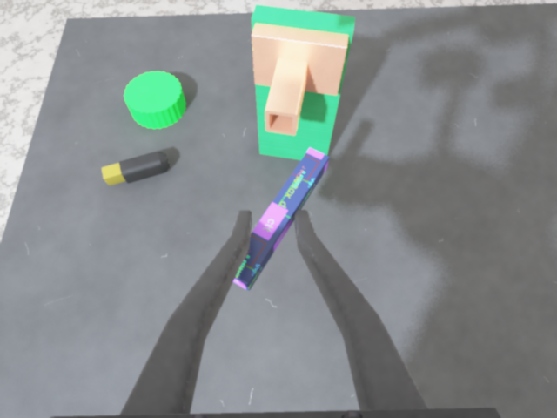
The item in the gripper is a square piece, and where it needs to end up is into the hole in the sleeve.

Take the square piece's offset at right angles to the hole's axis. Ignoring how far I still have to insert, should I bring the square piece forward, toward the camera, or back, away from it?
I should bring it back.

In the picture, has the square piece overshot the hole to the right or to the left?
It has overshot to the right.

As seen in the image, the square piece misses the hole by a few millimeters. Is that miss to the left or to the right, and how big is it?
To the right, 26.0 mm

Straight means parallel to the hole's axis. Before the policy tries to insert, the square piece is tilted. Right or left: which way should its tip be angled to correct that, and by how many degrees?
Left, 20 degrees

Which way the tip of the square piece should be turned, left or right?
It should be turned to the left.
